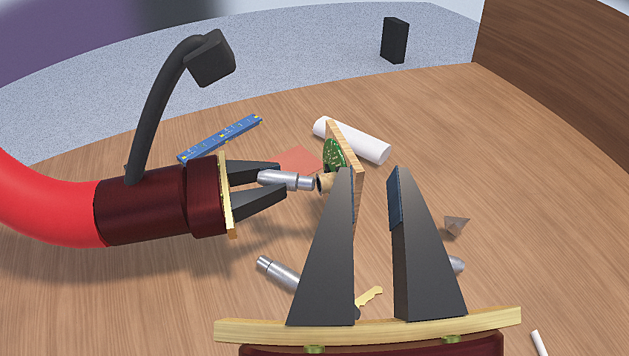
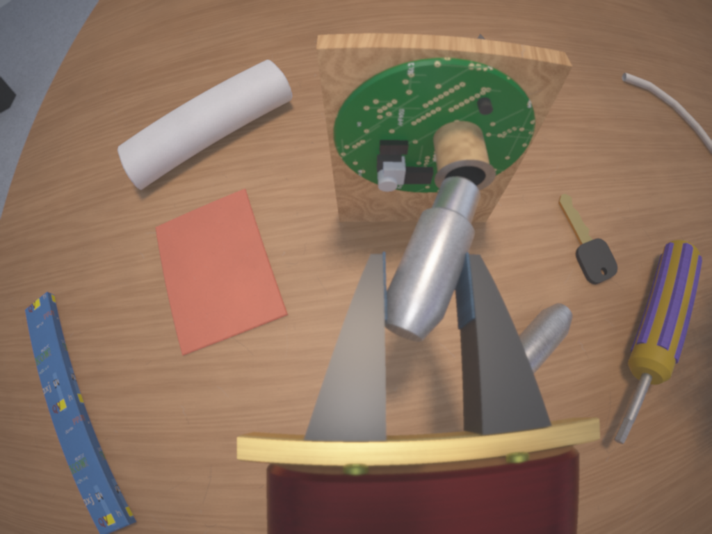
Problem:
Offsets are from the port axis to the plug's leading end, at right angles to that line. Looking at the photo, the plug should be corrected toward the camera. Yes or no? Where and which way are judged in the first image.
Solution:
Yes

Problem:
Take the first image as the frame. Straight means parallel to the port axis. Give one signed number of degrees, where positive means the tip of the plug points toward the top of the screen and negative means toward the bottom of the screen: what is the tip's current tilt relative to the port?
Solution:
-18

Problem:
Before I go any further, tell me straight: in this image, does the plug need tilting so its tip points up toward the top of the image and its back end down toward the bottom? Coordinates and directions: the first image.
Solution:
Yes

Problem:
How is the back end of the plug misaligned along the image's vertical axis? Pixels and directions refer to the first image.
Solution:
Tilted up

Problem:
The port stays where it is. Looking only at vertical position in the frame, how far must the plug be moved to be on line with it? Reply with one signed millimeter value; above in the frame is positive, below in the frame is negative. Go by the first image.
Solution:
-0.8 mm

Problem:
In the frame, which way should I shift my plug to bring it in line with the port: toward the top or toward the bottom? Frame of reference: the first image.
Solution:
bottom

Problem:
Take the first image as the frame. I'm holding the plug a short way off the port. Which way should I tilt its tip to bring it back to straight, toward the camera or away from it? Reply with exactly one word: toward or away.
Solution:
away
